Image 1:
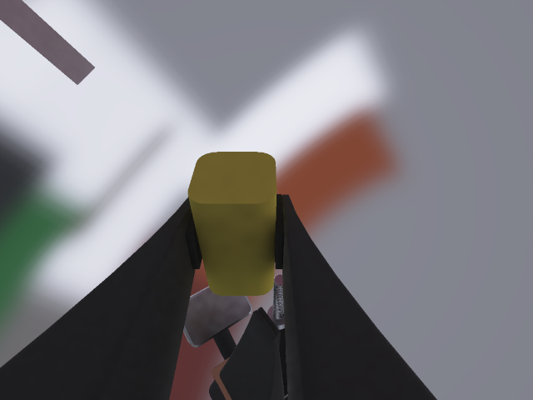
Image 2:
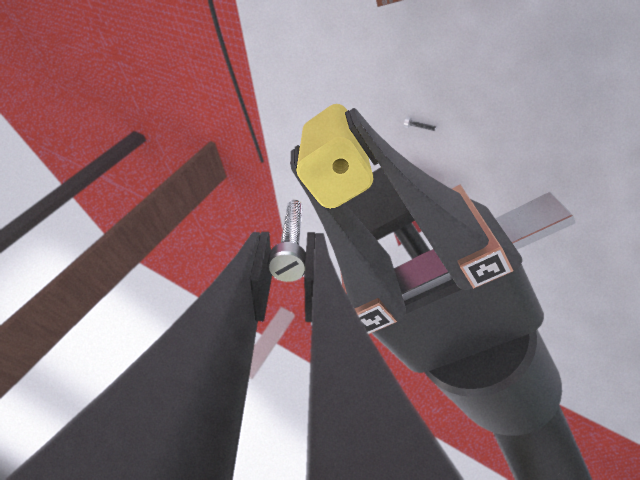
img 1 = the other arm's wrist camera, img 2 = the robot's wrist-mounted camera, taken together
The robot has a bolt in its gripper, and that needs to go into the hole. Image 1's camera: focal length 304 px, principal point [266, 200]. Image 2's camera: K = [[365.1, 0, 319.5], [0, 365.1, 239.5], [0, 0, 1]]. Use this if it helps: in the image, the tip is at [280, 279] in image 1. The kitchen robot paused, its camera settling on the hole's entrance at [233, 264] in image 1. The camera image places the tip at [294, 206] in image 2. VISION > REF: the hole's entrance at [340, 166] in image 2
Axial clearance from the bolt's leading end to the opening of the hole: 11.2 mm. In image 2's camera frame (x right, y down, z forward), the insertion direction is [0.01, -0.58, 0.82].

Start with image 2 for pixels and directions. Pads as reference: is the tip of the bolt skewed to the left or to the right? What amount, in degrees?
0°

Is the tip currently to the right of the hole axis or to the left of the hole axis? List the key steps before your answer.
Tip at [294, 206], hole at [340, 166]
Gap along the axis ≈ 11.2 mm
Pushed straight in, it lands at [297, 189]
Its miss has a component of 42.9 px to the left
Scale that way ≈ 3.07 px/mm
Offset = 42.9 / 3.07 = 14.0 mm
Answer: Left

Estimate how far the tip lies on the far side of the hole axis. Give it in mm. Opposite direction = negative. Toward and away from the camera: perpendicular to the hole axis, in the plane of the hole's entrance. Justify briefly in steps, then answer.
Tip at [294, 206], hole at [340, 166]
Gap along the axis ≈ 11.2 mm
Pushed straight in, it lands at [297, 189]
Its miss has a component of 24.2 px further from the camera
Scale that way ≈ 2.81 px/mm
Offset = 24.2 / 2.81 = 8.6 mm
Answer: 8.6
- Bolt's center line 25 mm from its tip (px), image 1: [278, 313]
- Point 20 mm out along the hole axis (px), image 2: [343, 196]
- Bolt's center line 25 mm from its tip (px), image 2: [288, 255]
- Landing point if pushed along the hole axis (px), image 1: [281, 261]
